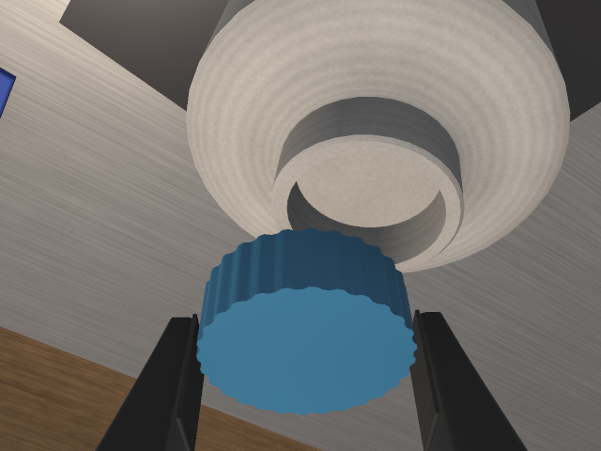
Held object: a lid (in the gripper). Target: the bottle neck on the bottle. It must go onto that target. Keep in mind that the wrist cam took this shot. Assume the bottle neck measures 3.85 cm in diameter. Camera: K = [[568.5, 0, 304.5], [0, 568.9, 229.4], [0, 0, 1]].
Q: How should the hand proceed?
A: Swing the lid's tail end 8° to the left and 3° away from the viewer, pivoting on its leading end. Shift the lid 10.4 mm to the right and 23.5 mm toward the viewer. Then guide it straight on.
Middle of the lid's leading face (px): (305, 301)
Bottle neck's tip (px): (365, 215)
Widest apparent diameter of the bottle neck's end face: 187 px
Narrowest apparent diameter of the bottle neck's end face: 133 px
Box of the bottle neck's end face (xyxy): [273, 141, 460, 274]
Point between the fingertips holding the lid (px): (306, 334)
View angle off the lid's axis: 50°
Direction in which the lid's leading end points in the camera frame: [-0.01, -0.69, 0.73]
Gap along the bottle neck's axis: 5.2 mm
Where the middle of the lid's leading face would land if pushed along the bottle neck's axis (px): (308, 282)
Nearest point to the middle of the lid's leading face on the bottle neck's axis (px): (363, 234)
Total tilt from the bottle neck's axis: 8°
